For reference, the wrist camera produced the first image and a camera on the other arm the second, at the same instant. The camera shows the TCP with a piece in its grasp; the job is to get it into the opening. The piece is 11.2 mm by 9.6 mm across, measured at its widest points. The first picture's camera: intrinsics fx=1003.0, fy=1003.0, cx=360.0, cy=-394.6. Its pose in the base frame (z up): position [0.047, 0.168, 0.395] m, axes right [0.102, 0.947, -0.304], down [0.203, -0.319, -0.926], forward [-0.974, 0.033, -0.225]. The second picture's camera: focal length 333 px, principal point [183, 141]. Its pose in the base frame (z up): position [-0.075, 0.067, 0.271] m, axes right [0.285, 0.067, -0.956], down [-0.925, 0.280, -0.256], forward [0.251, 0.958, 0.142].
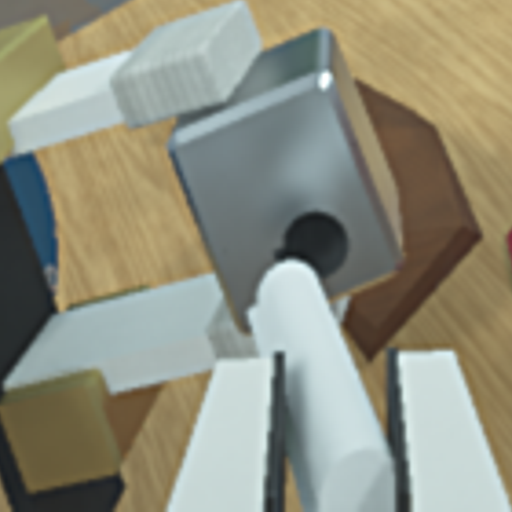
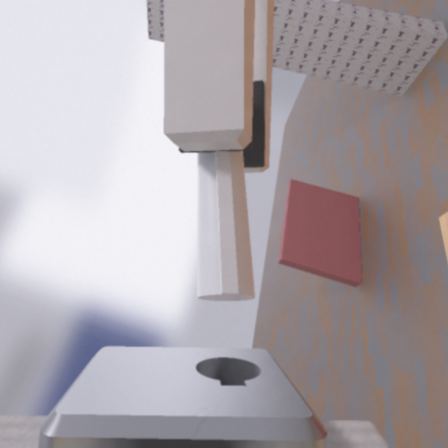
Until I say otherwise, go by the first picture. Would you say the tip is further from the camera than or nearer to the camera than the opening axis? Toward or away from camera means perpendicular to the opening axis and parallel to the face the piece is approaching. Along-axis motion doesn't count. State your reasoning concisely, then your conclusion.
The first picture: tip at [288, 295], opening at [315, 245]
The second picture: tip at [226, 298], opening at [227, 368]
Let g be the gap along the axis, d the offset away from the first picture's camera, and s the offset to the right in the first picture
s ≈ -3.8 mm
In the first picture it looks 6.7 mm out along the axis: 0.49 g + 0.87 d + 0.02 s = 6.7
In the second picture it looks 9.7 mm out along the axis: 0.95 g - 0.1 d + 0.29 s = 9.7
Solving: g = 11.5 mm, d = 1.3 mm
Final answer: Further

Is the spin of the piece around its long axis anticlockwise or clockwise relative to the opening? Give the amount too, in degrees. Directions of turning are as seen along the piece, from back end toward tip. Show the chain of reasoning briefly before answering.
Across its tip, its midline runs from [254, 315] to [321, 276]
Matched to the opening, that would run from [254, 316] to [321, 276]
So it's rolled about 1° clockwise
Final answer: Clockwise, 1°

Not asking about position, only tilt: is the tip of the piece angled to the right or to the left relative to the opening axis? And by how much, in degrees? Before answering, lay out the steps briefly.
Tip at [288, 295]
30 mm back along its center line: [332, 417]
If it were straight, that would be at [274, 448]
The difference has a component of 56.0 px to the right
At about 8.04 px/mm, that's 56.0 / 8.04 = 7.0 mm
Its back end leans asin(7.0 / 30) = 13° that way, so its tip points to the left
Final answer: Left, 13°

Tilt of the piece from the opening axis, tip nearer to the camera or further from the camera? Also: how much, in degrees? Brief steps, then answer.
Tip at [288, 295]
30 mm back along its center line: [332, 417]
If it were straight, that would be at [274, 448]
The difference has a component of 27.7 px nearer to the camera
At about 8.42 px/mm, that's 27.7 / 8.42 = 3.3 mm
Its back end leans asin(3.3 / 30) = 6° that way, so its tip points further from the camera
Final answer: Further, 6°

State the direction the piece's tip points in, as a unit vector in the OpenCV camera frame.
[-0.25, 0.15, 0.96]

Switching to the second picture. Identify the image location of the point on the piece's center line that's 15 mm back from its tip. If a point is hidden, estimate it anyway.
[222, 211]

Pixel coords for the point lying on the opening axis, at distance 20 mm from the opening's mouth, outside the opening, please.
[225, 244]

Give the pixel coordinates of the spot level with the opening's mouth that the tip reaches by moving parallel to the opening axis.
[227, 377]

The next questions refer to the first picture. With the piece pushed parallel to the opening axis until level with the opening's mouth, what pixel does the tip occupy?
[292, 252]

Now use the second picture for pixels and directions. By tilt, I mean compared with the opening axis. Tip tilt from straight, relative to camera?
15° toward the camera.

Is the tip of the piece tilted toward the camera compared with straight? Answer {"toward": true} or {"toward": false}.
{"toward": true}
